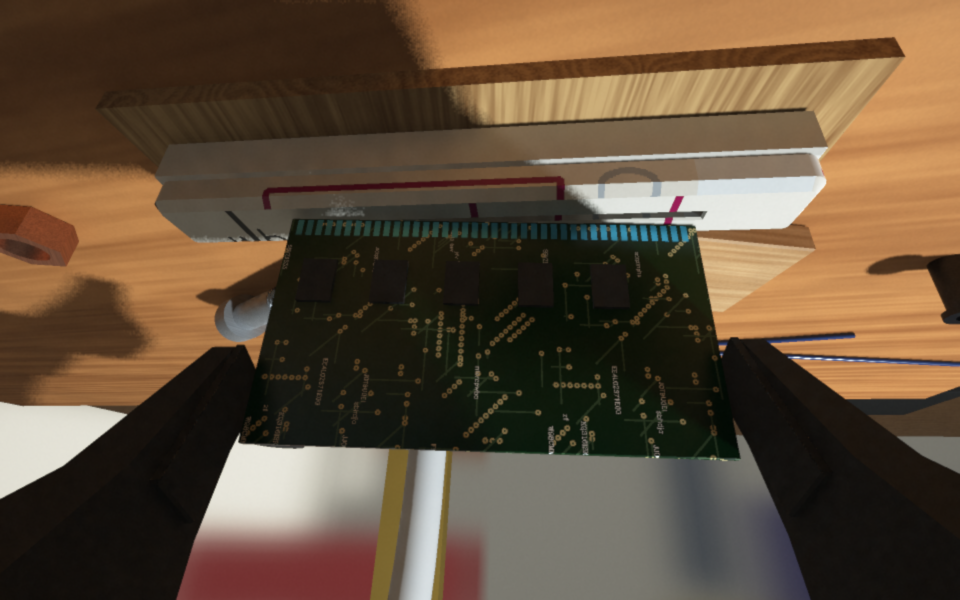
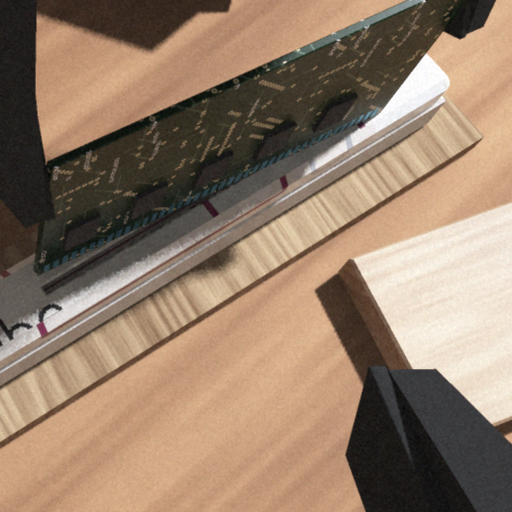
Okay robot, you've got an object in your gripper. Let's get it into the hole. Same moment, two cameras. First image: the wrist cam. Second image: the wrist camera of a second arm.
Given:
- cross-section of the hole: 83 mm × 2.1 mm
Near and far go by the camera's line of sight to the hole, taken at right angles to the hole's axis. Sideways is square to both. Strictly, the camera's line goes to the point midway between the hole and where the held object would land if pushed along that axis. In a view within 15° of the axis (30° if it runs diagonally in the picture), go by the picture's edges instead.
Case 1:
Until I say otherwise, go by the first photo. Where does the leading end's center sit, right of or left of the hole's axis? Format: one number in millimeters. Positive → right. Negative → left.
-0.2
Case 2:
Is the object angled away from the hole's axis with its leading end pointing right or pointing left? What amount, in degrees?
left, 1°
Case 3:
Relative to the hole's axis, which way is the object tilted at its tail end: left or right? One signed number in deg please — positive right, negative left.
1
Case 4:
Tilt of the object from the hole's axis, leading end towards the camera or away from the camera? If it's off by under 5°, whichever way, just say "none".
none
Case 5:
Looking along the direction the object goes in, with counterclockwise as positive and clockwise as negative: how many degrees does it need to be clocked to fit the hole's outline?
5°
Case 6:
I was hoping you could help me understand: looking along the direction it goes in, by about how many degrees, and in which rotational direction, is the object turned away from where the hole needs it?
5° clockwise
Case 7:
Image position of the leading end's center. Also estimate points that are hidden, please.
(491, 223)
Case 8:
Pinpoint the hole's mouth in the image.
(492, 221)
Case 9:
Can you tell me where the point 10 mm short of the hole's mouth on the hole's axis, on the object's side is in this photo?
(490, 263)
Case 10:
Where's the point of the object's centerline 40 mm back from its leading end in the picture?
(485, 422)
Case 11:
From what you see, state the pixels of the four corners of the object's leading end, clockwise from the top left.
(301, 218), (685, 224), (682, 229), (304, 222)
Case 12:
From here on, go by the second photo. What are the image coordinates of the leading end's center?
(214, 188)
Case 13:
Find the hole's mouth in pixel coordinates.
(214, 188)
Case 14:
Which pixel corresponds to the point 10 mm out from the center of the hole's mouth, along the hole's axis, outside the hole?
(225, 164)
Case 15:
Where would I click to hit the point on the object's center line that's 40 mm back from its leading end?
(271, 78)
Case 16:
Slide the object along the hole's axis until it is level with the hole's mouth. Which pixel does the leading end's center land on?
(213, 189)
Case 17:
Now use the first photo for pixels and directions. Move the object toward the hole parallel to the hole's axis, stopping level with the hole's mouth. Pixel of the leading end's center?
(491, 221)
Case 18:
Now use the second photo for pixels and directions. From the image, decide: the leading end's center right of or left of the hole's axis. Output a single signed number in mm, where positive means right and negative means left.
-0.1
